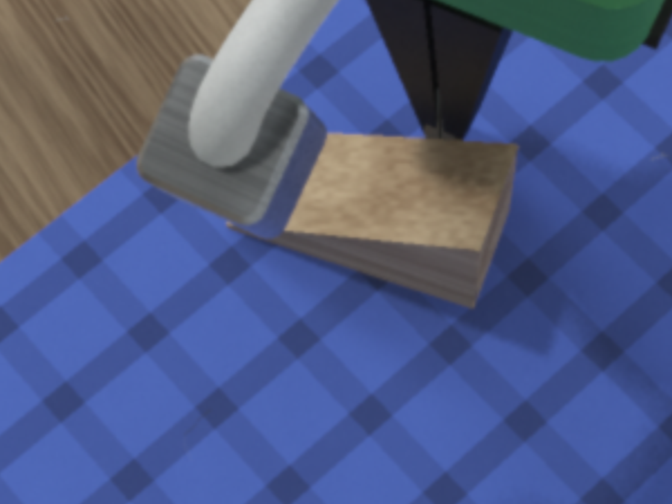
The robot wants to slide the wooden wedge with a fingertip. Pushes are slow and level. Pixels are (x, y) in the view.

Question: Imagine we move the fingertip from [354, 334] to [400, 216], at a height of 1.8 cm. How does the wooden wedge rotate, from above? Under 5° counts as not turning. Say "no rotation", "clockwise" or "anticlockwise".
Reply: no rotation
